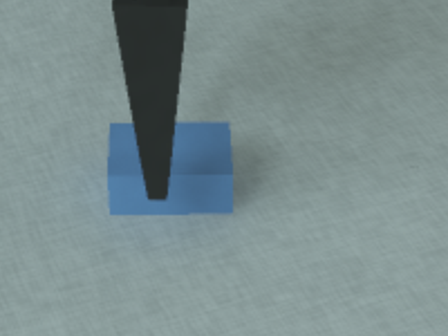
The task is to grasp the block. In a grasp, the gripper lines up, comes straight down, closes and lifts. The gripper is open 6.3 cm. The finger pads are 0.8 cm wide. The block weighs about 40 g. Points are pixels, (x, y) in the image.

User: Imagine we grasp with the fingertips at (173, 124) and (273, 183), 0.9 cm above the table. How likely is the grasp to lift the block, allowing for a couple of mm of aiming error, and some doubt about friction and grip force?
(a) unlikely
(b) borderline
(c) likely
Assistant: a
